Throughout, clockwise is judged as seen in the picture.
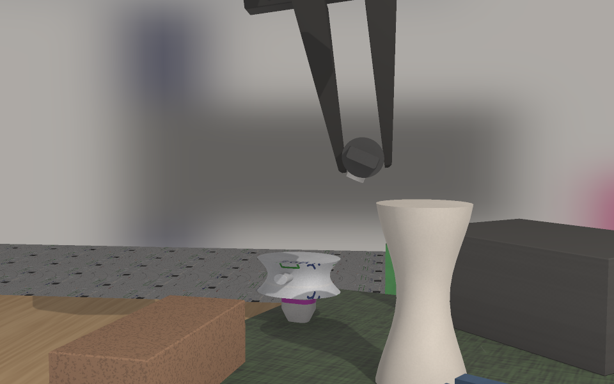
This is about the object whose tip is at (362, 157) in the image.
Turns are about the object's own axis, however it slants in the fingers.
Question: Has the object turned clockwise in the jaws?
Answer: Yes
